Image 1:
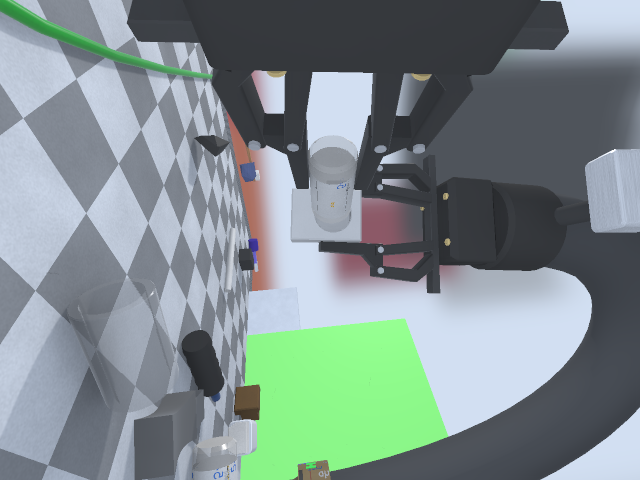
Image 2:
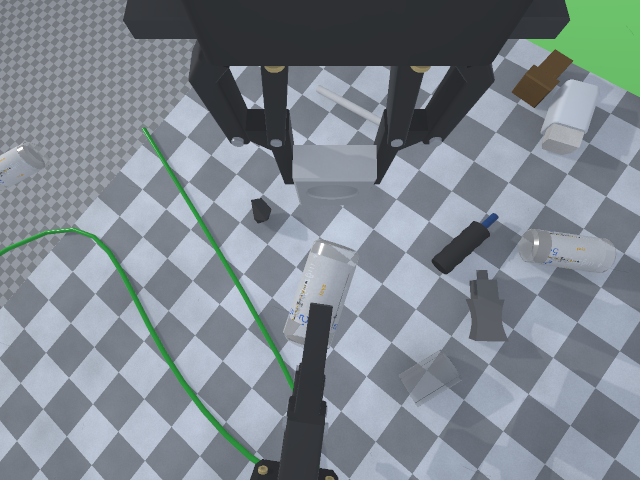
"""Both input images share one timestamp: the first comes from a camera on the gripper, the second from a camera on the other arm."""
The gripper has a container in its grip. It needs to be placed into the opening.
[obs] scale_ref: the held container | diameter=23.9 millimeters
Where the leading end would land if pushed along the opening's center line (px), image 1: (329, 217)
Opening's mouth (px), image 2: (332, 192)
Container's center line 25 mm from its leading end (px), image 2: (321, 293)
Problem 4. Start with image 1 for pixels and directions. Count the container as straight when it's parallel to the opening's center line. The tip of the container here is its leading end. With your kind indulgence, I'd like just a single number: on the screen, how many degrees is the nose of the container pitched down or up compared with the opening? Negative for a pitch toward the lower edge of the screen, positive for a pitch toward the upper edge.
-19°
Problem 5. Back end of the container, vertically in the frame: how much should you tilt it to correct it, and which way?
19°, down
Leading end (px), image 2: (337, 245)
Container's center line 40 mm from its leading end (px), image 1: (332, 164)
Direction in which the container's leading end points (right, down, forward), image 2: [0.32, -0.95, 0.07]
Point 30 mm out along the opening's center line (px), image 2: (332, 253)
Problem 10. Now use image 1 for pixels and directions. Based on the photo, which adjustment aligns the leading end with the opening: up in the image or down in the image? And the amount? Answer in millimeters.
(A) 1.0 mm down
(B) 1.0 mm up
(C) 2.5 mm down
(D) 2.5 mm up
D
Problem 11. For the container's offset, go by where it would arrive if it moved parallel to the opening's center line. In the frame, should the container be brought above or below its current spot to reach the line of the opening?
Above
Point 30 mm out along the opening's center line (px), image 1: (336, 202)
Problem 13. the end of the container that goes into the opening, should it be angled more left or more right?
left
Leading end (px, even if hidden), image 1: (331, 208)
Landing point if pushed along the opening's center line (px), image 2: (337, 194)
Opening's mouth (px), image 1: (333, 213)
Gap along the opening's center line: 26.0 mm
